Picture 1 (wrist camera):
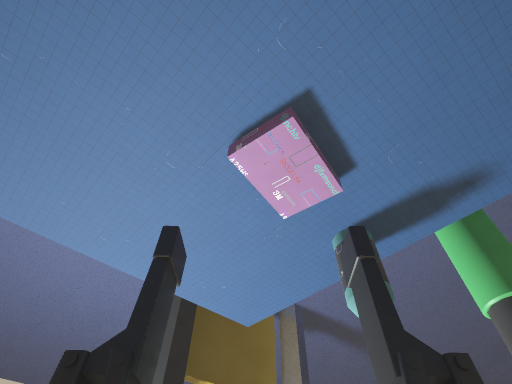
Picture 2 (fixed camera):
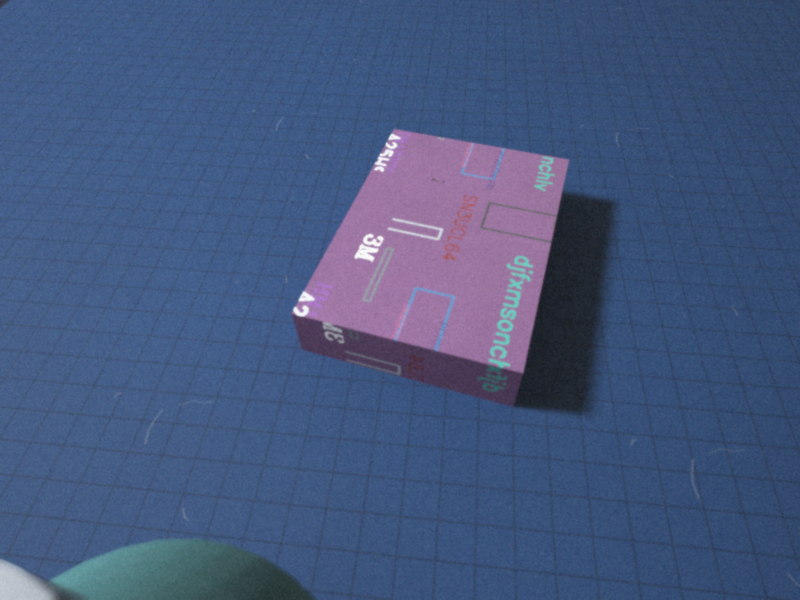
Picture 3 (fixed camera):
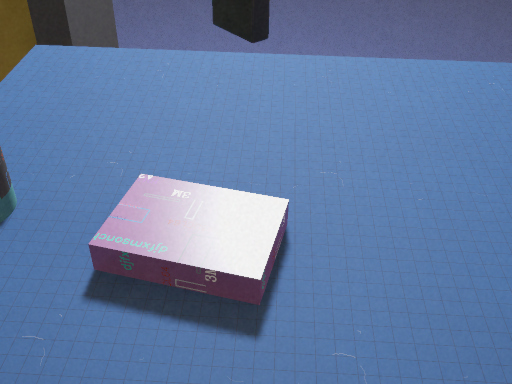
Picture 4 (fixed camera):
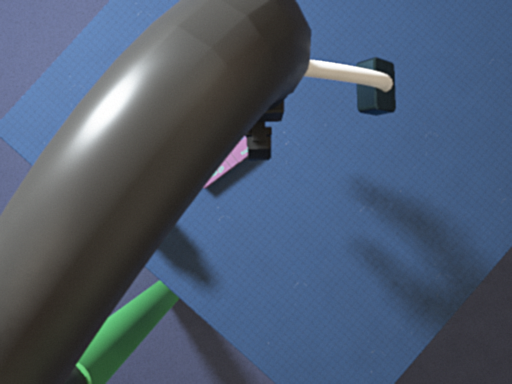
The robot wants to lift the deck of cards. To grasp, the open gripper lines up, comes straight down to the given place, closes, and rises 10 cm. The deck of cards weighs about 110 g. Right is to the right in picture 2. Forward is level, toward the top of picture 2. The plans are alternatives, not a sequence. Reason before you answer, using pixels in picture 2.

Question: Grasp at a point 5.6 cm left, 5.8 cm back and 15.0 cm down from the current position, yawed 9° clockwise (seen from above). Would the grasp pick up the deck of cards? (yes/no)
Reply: Open fingertips: (343, 191) and (443, 326)
Their height above the table: 0.8 cm
Way in: a finger hits the deck of cards at (414, 318).
Answer: no

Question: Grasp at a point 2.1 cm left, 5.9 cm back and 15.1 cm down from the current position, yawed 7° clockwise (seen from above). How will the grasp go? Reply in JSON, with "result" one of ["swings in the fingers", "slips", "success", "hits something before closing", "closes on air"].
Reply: Open fingertips: (429, 194) and (555, 328)
Their height above the table: 0.7 cm
Way in: a finger hits the deck of cards at (453, 159).
Answer: {"result": "hits something before closing"}
